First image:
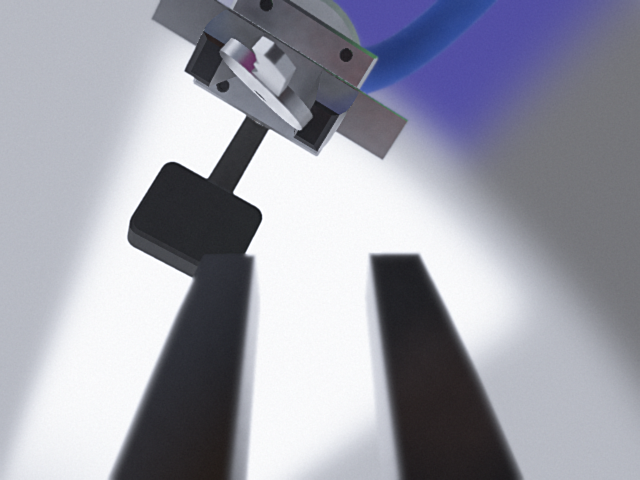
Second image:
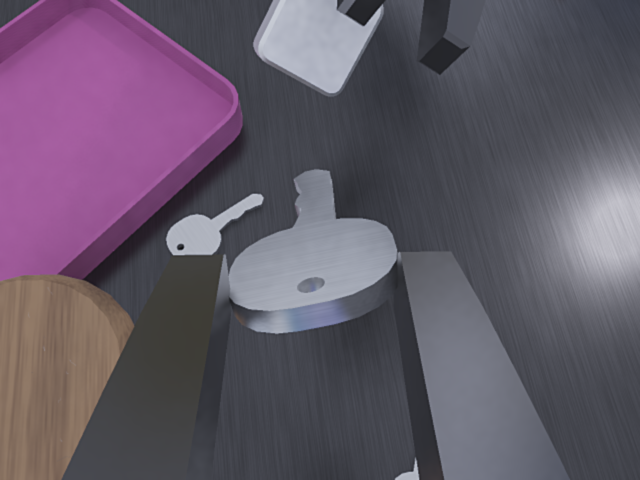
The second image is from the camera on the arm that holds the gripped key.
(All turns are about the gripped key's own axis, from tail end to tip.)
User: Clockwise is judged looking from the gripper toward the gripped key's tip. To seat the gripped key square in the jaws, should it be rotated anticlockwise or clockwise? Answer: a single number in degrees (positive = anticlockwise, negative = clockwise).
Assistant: -12.3

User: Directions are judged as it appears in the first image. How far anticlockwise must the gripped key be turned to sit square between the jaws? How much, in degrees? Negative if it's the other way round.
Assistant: 12.3

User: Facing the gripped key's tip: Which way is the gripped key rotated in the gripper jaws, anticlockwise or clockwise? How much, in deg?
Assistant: Clockwise, 12.3 deg

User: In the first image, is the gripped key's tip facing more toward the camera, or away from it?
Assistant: Toward
